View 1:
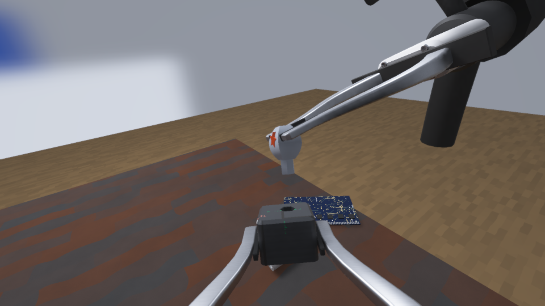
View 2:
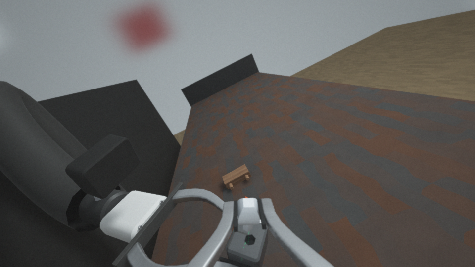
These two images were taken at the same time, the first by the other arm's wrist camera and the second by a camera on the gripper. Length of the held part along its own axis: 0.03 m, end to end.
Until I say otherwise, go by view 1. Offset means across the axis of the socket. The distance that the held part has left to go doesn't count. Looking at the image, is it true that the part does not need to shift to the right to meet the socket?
Yes
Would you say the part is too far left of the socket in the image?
No
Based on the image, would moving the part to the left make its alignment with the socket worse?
No
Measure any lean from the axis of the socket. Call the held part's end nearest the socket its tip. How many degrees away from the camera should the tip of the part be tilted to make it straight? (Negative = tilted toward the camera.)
5°
